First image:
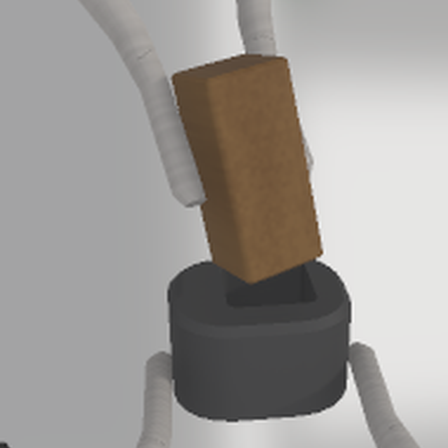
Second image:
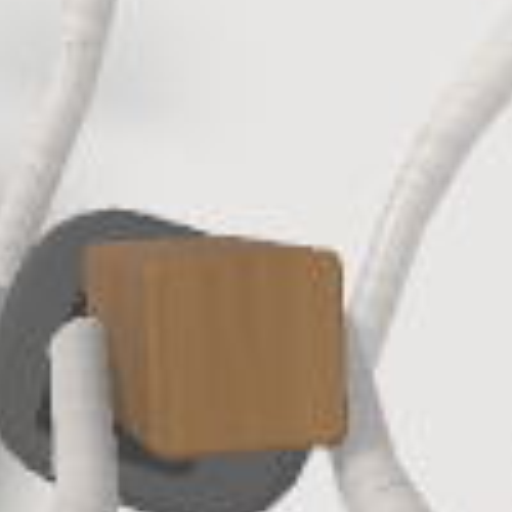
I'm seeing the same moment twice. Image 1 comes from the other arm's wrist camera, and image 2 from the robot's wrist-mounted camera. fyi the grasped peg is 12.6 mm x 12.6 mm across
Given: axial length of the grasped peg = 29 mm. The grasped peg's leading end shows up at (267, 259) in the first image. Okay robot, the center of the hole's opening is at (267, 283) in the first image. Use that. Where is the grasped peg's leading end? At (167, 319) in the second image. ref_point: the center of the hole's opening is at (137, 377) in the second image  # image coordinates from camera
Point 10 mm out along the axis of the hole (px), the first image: (267, 223)
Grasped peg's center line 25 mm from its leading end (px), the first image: (233, 92)
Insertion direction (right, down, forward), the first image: [0.03, 0.91, 0.41]
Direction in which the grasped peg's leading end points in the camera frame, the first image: [0.20, 0.93, 0.31]
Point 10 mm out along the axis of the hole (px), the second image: (142, 370)
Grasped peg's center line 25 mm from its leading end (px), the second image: (235, 349)
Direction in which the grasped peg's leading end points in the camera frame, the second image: [-0.14, 0.09, 0.99]
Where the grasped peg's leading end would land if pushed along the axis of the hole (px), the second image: (163, 326)
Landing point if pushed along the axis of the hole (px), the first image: (267, 298)

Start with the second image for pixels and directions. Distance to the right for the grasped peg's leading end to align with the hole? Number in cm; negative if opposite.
-0.21

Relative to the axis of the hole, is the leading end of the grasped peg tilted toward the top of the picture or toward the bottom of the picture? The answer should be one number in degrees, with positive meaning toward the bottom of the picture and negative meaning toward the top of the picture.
-9

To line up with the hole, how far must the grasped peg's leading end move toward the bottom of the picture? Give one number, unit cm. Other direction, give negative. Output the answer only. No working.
0.41

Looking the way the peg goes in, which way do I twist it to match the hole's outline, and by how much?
Clockwise, 22°

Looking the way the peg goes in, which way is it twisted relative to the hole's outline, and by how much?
Counterclockwise, 22°

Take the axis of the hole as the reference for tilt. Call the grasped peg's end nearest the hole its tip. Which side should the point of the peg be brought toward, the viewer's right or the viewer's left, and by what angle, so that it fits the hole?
The viewer's right, 7°

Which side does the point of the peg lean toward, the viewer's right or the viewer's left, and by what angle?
The viewer's left, 7°
